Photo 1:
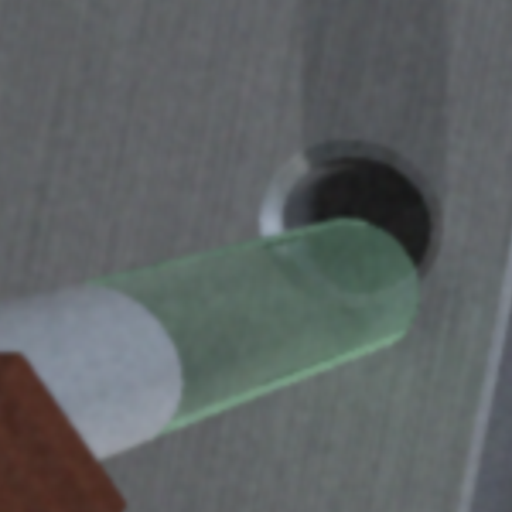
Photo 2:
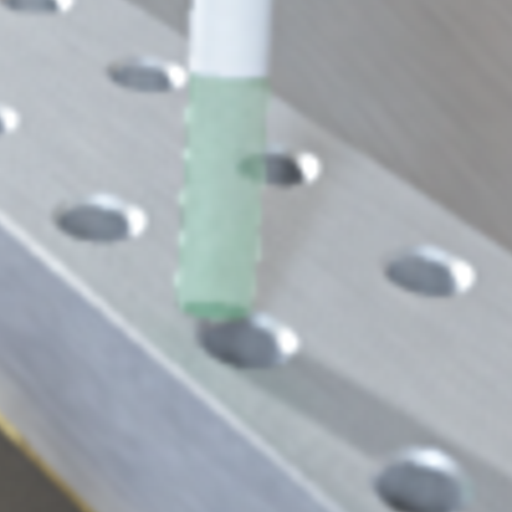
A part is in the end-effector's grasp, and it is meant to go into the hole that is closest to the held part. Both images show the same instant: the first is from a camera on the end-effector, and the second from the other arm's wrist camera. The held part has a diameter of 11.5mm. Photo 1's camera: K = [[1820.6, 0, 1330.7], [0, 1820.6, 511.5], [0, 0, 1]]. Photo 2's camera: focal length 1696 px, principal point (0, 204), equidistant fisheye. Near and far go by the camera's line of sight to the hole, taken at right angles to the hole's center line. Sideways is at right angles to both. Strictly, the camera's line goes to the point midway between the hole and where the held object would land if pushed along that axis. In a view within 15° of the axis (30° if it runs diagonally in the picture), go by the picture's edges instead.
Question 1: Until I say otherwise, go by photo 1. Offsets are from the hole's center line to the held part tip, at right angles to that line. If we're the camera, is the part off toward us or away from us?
toward us
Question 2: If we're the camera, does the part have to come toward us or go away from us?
away from us
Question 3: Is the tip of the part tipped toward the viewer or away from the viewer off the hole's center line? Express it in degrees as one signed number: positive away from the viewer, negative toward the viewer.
-7
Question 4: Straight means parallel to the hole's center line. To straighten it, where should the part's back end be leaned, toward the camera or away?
It should be leaned toward the camera.
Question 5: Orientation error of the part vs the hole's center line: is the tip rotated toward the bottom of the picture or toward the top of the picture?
Up
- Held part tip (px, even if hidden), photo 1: (359, 283)
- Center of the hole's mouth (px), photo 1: (352, 223)
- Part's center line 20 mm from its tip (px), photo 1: (226, 325)
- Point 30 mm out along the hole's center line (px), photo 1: (237, 171)
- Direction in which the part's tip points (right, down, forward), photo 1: [0.00, -0.28, 0.96]
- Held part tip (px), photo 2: (214, 310)
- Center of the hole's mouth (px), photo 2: (245, 339)
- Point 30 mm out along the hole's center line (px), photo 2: (273, 162)
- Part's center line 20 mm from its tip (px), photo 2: (223, 177)
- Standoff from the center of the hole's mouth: 2.7 mm
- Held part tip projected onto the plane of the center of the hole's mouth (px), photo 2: (212, 325)
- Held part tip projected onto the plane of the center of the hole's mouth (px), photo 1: (367, 286)
